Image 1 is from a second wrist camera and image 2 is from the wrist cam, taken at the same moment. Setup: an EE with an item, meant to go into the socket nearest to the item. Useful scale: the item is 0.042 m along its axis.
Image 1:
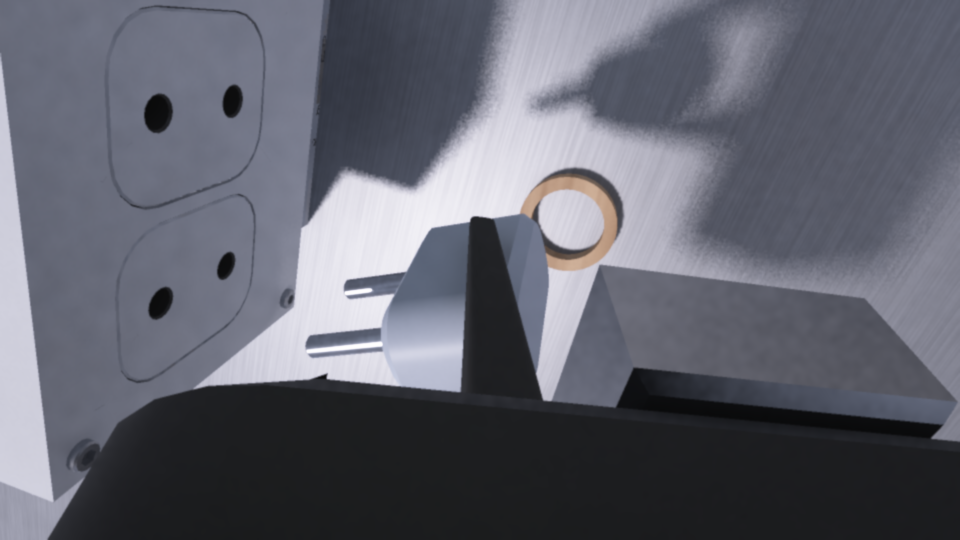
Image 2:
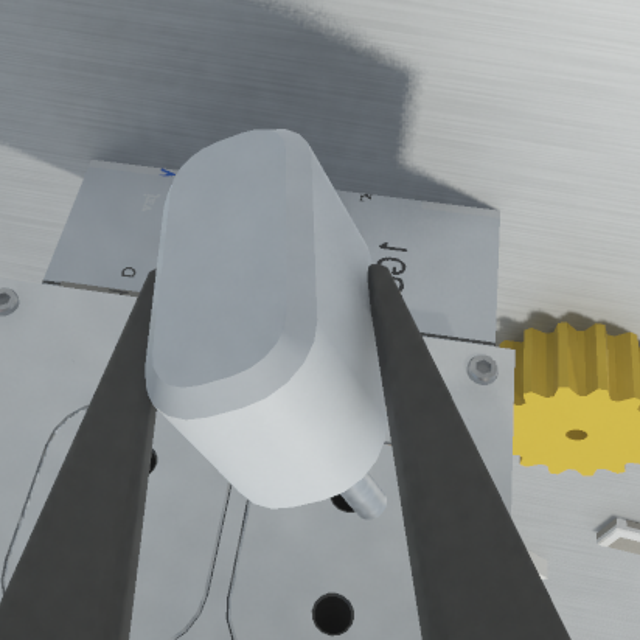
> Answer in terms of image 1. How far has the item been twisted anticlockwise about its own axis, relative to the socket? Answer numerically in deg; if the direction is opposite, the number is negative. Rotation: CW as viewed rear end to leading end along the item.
11
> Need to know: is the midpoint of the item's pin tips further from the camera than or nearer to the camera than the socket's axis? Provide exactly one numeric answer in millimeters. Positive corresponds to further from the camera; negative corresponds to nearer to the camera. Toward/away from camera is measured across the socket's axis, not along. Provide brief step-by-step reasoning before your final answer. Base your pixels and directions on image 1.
Image 1: leading end at (330, 316), socket at (196, 283)
Image 2: leading end at (367, 441), socket at (341, 551)
Let g be the gap along the axis, d the offset away from image 1's camera, and s the offset downward in image 1
s ≈ -1.9 mm
In image 1 it looks 25.0 mm out along the axis: 0.85 g + 0.52 d = 25.0
In image 2 it looks 14.6 mm out along the axis: 0.36 g + 0.78 d - 0.52 s = 14.6
Solving: g = 26.1 mm, d = 5.4 mm
Final answer: 5.4
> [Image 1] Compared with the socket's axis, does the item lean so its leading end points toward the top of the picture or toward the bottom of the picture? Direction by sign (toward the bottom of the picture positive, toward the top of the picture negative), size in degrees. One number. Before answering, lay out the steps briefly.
Leading end at (330, 316)
30 mm back along its center line: (472, 299)
If it were straight, that would be at (472, 362)
The difference has a component of 57.4 px toward the top of the picture
At about 5.3 px/mm, that's 57.4 / 5.3 = 10.8 mm
Its rear end leans asin(10.8 / 30) = 21° that way, so its leading end points toward the bottom of the picture
Final answer: 21
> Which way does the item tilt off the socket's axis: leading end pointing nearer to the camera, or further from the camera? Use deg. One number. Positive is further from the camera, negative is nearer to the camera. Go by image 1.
14
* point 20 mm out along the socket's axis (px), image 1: (289, 313)
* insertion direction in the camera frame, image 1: [-0.95, -0.29, 0.12]
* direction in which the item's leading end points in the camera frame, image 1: [-0.95, 0.13, 0.28]
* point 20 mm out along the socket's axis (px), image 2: (348, 496)
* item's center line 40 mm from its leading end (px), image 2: (231, 256)
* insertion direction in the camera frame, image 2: [0.00, 0.61, 0.79]
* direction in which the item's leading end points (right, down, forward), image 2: [0.42, 0.61, 0.67]
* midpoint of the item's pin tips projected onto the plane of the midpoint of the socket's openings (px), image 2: (355, 518)
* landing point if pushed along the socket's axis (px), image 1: (214, 279)
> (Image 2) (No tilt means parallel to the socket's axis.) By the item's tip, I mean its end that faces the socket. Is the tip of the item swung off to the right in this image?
Yes.
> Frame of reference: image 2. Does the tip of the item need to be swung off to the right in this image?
No.
